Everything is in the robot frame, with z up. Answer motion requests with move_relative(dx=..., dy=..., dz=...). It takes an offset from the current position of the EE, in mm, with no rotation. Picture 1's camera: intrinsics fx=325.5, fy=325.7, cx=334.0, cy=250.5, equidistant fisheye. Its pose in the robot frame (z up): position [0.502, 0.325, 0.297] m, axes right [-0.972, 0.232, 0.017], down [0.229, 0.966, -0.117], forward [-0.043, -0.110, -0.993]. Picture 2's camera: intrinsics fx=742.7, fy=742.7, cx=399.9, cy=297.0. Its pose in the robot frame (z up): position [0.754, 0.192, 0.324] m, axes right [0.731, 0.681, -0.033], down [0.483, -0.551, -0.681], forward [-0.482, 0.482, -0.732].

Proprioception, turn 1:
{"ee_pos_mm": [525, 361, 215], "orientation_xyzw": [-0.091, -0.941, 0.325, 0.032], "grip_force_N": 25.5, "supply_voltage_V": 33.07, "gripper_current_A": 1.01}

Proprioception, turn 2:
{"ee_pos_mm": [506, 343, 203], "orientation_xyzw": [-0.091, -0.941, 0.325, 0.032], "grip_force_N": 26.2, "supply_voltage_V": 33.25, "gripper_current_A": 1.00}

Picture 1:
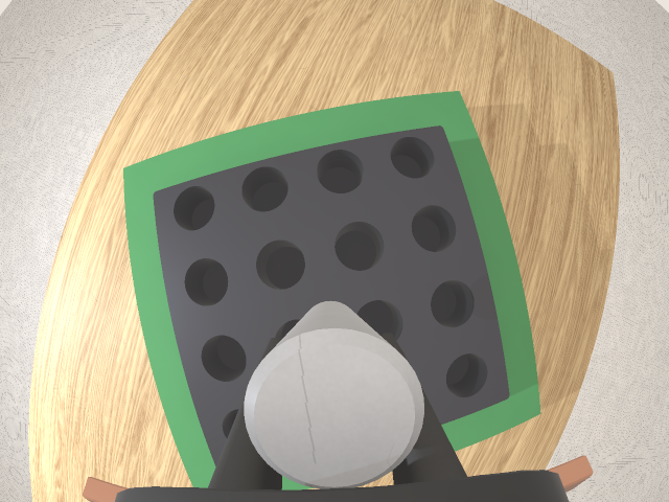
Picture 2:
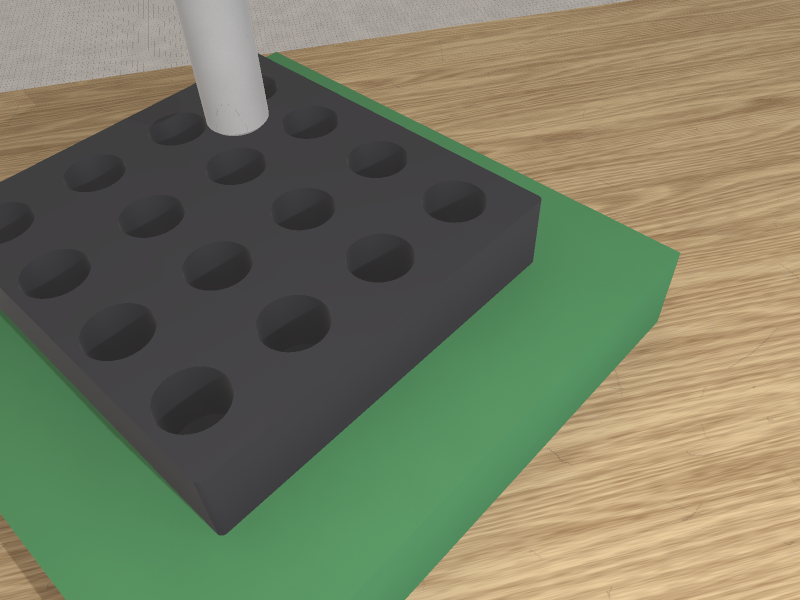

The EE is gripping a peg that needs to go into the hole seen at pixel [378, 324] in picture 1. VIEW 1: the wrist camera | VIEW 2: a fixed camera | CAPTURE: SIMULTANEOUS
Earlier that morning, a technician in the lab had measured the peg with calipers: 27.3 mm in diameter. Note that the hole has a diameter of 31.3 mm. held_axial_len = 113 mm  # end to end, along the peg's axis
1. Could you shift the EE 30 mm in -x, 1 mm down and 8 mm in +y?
move_relative(dx=-30, dy=8, dz=-1)

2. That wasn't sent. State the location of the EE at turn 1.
[525, 361, 215]
